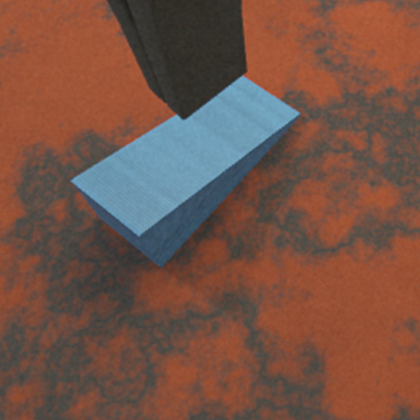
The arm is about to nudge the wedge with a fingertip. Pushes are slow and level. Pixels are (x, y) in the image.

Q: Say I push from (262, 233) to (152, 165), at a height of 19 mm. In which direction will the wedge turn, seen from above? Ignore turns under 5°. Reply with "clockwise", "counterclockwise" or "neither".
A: clockwise
